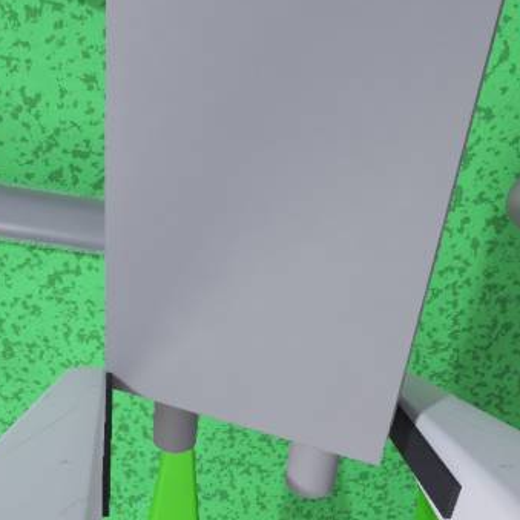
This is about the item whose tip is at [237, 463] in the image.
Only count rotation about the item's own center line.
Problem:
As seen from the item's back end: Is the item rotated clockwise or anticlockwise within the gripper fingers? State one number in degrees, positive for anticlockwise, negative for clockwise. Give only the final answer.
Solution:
-29

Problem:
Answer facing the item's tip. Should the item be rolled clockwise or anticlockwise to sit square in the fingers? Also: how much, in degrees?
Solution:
29° clockwise

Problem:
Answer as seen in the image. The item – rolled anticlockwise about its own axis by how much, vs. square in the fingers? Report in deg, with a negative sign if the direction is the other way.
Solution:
-29
